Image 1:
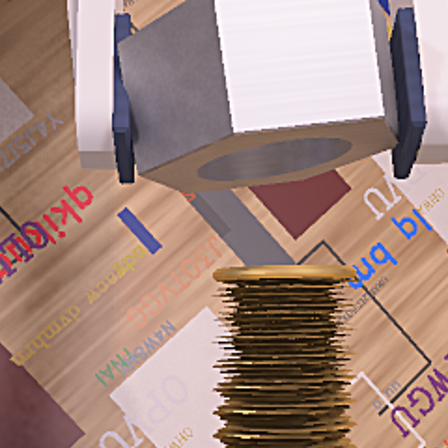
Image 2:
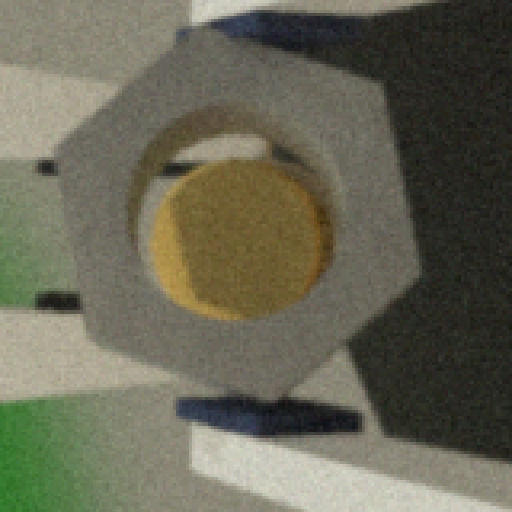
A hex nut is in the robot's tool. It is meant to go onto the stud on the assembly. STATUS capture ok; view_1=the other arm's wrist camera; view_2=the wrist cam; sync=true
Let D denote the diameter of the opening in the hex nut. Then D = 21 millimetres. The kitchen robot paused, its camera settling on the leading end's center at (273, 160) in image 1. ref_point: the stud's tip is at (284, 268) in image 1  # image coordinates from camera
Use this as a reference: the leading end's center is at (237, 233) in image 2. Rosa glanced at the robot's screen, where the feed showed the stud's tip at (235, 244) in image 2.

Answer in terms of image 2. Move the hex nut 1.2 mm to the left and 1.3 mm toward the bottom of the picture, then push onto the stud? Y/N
No. Swing the hex nut's rear end 4° to the left and 8° toward the bottom of the picture, pivoting on its leading end. Then make that move, and guide it straight on.
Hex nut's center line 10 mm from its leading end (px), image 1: (262, 84)
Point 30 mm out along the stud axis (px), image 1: (283, 33)
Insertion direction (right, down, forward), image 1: [0.02, 0.99, 0.14]
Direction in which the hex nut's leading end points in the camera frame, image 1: [0.15, 0.99, 0.08]
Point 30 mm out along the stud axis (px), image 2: (213, 247)
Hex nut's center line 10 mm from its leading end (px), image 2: (236, 220)
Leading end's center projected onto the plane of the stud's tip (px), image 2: (246, 232)
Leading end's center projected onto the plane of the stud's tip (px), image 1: (273, 268)
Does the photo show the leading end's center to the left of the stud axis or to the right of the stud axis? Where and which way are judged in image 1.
Left
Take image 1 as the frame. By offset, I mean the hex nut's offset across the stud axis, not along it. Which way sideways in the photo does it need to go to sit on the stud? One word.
right
